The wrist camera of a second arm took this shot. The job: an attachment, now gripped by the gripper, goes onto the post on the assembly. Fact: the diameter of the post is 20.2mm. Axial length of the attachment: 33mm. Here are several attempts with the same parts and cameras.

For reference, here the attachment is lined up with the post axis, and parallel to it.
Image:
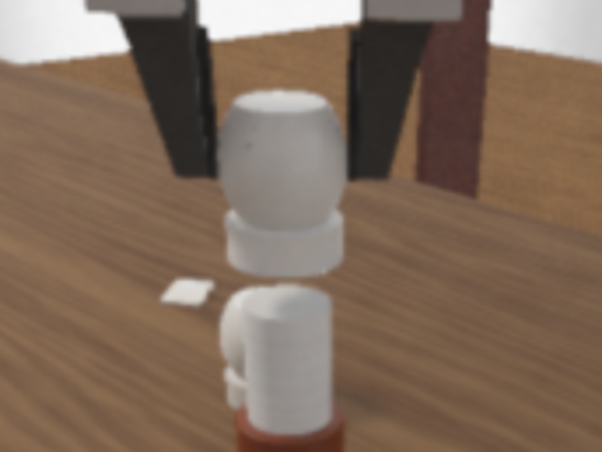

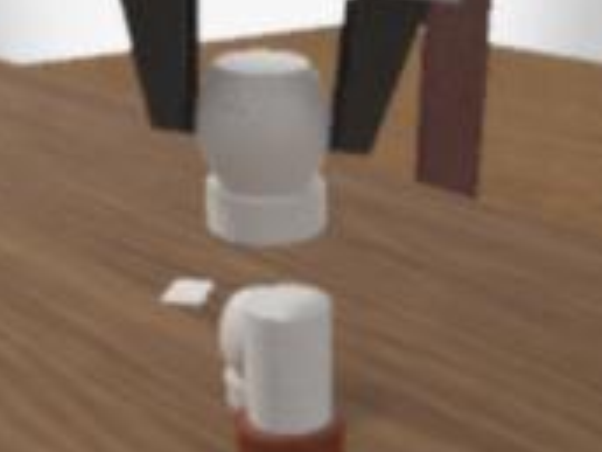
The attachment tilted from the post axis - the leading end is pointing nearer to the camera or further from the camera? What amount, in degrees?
Further, 3°

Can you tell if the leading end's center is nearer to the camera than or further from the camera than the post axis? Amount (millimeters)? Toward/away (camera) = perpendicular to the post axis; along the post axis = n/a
Nearer, 0.1 mm

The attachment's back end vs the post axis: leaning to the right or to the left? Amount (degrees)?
0°
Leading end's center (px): (266, 223)
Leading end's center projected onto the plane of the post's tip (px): (269, 302)

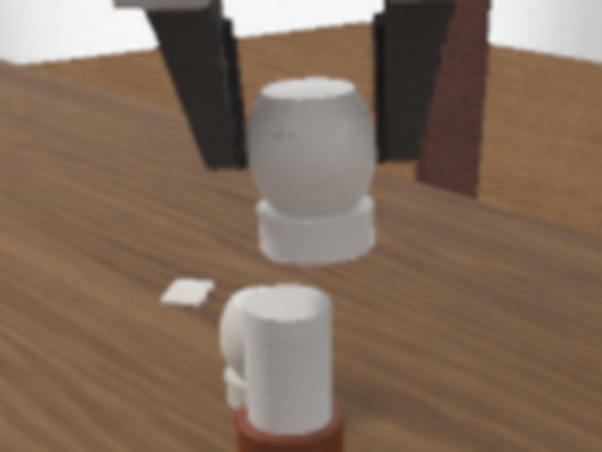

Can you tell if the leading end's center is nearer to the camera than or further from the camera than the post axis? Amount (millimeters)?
Further, 2.3 mm

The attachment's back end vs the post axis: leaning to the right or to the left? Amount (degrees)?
Left, 3°
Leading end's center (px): (317, 245)
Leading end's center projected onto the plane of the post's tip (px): (318, 298)

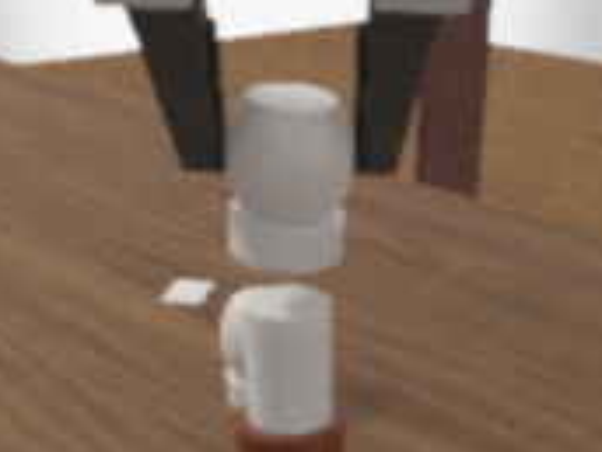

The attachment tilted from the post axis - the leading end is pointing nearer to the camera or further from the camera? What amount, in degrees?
Further, 4°

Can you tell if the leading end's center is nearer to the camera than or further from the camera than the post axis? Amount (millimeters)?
Further, 2.0 mm

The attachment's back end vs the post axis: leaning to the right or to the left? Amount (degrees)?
Right, 4°
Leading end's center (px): (285, 249)
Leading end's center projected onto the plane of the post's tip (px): (287, 298)

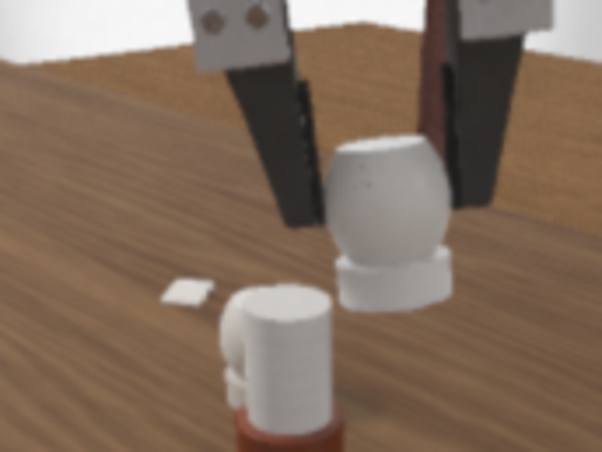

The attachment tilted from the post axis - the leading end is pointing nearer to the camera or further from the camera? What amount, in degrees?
Nearer, 8°

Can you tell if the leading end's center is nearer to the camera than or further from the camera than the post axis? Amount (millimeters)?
Nearer, 2.3 mm

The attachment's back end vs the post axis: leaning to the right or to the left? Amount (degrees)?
Left, 7°
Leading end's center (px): (396, 297)
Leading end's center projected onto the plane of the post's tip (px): (395, 307)

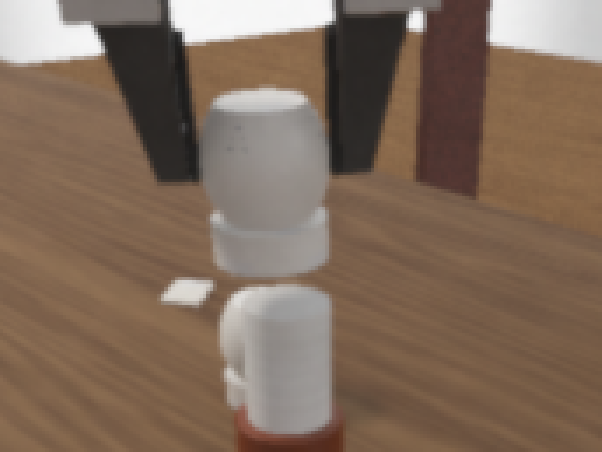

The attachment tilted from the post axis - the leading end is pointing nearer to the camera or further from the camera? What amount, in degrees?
Further, 1°

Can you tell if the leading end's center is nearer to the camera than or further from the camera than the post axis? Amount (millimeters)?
Nearer, 0.5 mm

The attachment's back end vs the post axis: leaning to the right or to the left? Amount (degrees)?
Left, 2°
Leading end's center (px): (272, 257)
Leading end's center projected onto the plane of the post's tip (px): (274, 303)

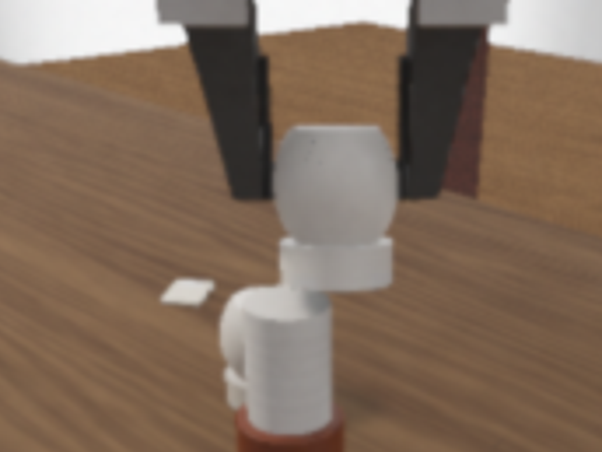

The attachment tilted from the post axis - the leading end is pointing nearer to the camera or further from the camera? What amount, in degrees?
Nearer, 12°

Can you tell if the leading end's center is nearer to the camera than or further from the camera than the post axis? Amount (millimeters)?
Further, 0.4 mm

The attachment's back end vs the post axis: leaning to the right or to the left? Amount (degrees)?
Left, 1°
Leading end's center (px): (337, 282)
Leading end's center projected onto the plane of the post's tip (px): (337, 301)

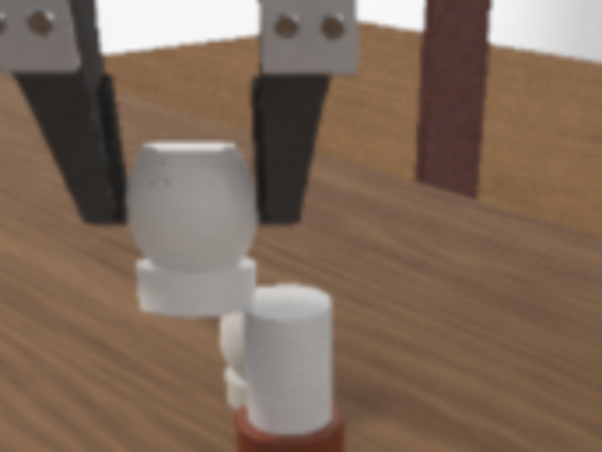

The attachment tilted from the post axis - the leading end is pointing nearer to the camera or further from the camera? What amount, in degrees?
Nearer, 11°

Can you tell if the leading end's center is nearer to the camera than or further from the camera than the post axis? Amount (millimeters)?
Nearer, 6.5 mm

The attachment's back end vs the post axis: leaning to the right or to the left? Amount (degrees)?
Right, 1°
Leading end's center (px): (198, 305)
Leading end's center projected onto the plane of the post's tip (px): (199, 316)
